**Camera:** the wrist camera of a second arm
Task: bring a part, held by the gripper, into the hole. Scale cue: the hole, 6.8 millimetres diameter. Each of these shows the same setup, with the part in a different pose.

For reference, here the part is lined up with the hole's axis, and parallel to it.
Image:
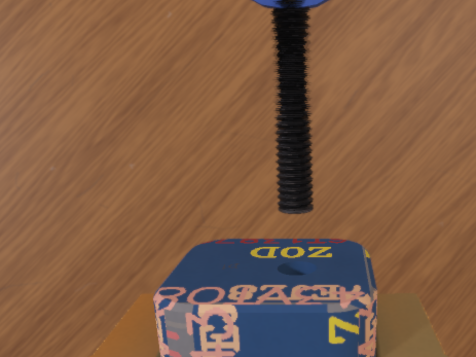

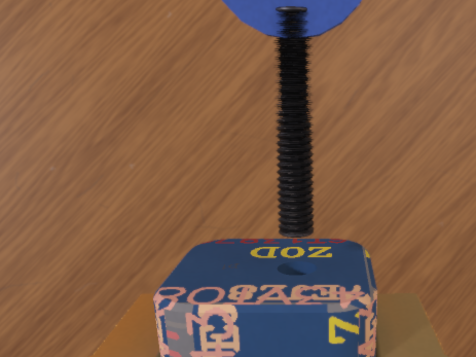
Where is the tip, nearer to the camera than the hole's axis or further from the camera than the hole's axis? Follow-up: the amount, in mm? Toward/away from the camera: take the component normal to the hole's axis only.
Nearer, 0.2 mm

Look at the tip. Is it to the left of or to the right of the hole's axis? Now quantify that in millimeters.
0.0 mm

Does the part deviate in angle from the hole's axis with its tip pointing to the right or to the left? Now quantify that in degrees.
Left, 1 deg

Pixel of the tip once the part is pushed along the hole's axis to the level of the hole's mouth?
x=297, y=268

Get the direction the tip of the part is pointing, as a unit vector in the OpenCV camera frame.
[0.00, 0.94, 0.34]

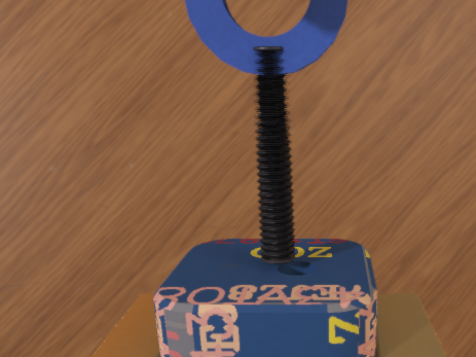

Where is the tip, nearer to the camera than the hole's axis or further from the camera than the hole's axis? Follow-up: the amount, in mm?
Further, 1.4 mm

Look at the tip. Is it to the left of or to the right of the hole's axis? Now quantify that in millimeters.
Left, 3.2 mm

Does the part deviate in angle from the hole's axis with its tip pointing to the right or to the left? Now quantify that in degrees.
0 deg

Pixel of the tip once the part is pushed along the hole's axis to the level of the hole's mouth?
x=278, y=265

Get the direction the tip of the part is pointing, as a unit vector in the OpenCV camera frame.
[0.01, 0.95, 0.31]
